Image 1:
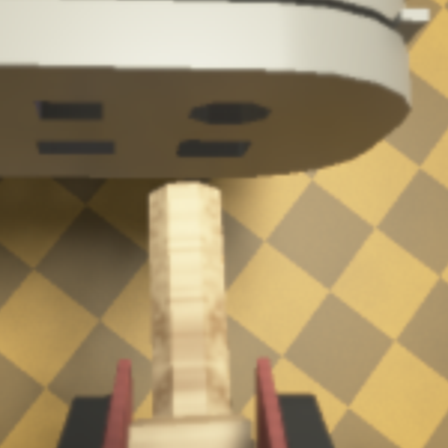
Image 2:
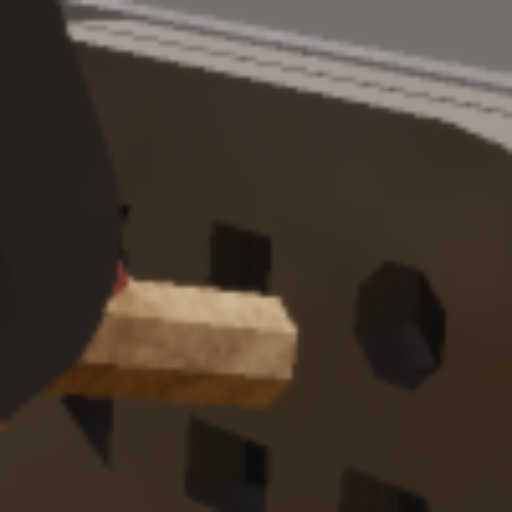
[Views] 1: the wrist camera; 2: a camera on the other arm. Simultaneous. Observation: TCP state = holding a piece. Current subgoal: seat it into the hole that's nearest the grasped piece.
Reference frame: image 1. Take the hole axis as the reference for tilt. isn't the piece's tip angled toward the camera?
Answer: no
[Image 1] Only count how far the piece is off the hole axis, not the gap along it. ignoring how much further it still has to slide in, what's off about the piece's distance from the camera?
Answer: it's too far
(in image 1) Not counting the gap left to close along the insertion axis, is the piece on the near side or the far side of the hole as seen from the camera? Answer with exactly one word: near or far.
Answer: far
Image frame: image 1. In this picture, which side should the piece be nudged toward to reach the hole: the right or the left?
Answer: It should be nudged toward the right.
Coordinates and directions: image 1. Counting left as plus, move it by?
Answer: -5 mm
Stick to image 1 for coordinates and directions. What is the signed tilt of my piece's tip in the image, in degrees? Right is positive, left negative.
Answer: -2°
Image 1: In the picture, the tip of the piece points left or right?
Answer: left
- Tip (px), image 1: [185, 194]
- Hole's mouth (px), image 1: [229, 113]
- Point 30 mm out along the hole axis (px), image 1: [234, 364]
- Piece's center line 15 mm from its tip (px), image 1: [189, 315]
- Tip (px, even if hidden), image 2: [259, 350]
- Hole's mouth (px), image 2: [399, 325]
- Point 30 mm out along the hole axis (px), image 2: [91, 379]
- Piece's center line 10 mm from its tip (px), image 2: [163, 341]
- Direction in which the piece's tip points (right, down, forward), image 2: [0.71, 0.08, 0.70]
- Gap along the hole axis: 1.0 cm
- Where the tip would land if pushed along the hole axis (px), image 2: [349, 335]
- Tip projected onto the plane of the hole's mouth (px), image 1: [184, 117]
